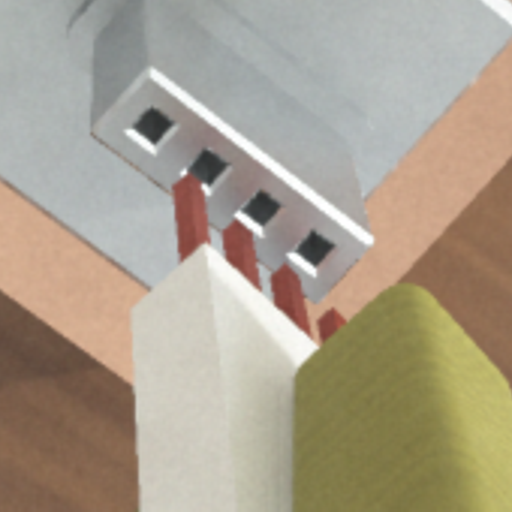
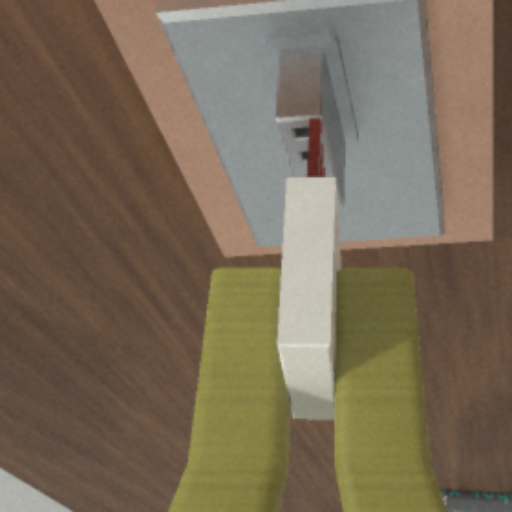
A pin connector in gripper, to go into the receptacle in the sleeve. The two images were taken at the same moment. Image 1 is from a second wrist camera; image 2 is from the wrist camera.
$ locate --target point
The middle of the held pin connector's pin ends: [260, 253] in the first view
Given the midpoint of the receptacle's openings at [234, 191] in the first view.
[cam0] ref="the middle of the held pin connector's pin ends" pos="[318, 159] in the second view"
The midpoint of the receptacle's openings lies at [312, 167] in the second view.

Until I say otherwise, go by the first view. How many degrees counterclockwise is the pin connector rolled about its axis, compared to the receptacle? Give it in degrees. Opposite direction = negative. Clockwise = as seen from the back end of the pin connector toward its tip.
-7
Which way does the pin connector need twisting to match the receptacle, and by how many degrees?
Counterclockwise, 7°
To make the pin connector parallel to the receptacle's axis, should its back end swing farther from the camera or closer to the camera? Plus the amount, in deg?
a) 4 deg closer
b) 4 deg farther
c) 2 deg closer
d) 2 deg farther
c
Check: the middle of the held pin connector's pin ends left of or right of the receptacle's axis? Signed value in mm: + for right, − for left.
1
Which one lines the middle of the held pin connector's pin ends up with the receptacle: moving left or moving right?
left
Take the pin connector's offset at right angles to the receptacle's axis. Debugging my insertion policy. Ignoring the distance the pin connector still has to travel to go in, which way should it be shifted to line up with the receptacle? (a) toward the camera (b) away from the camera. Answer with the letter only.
a
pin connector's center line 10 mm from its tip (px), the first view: [279, 361]
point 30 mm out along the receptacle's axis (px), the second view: [305, 355]
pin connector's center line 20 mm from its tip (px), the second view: [314, 281]
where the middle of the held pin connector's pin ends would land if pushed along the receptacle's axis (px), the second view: [319, 150]
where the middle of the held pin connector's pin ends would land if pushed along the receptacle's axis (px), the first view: [258, 240]
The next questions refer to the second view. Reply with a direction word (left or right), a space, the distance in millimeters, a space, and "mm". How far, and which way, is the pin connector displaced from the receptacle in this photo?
right 1 mm
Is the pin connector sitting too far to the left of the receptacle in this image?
No
